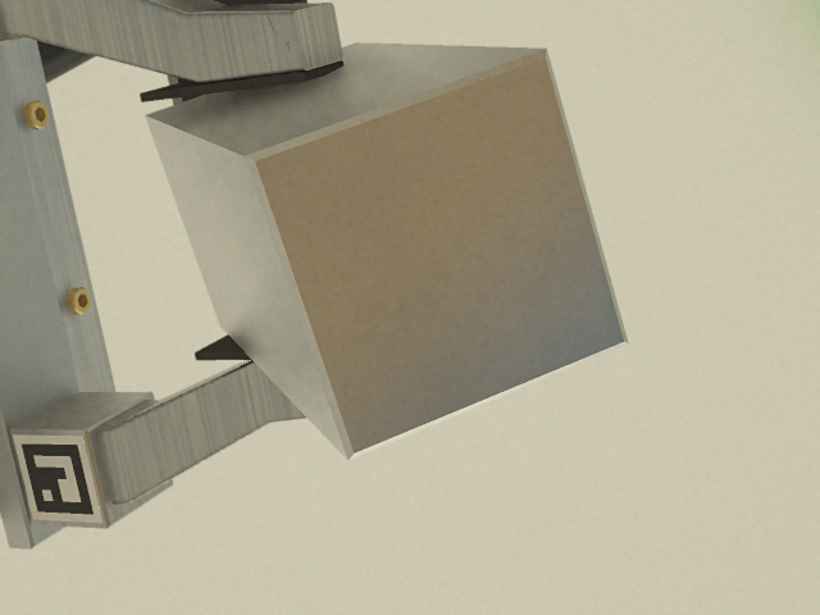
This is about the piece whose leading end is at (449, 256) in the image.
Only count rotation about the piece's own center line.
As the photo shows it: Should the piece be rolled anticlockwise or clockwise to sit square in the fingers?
Clockwise
